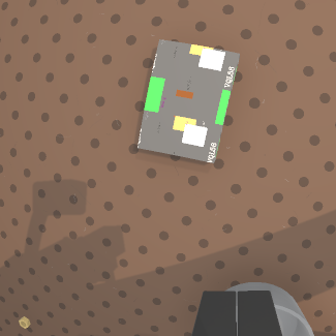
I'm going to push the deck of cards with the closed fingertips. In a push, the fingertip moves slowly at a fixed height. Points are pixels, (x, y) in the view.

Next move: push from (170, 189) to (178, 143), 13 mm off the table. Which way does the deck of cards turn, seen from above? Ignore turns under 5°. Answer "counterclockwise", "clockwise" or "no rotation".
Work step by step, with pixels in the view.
In the view, it goes mostly up.
The center of mass is at (188, 100).
The push's line passes through the center of mass.
Pushing up, through the center of mass, slides it with almost no turn.
Answer: no rotation
